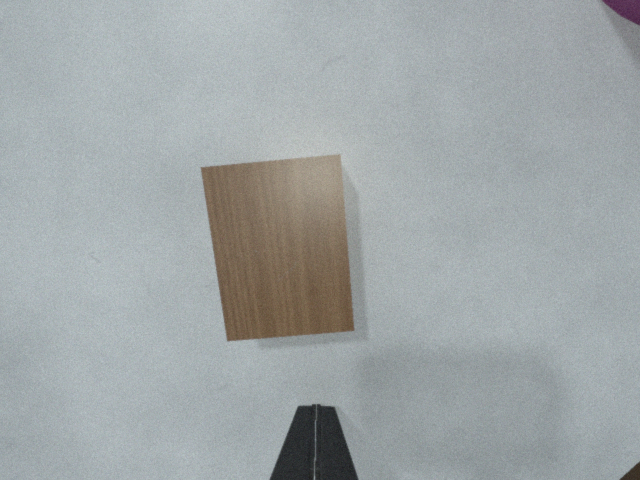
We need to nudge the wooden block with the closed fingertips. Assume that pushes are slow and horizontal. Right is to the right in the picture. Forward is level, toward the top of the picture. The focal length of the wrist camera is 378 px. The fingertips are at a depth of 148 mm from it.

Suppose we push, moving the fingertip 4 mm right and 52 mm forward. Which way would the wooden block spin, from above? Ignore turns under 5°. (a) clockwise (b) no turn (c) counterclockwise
c

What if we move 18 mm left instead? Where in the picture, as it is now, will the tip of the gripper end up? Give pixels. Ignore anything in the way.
(270, 413)

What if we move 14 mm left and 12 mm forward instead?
(279, 385)
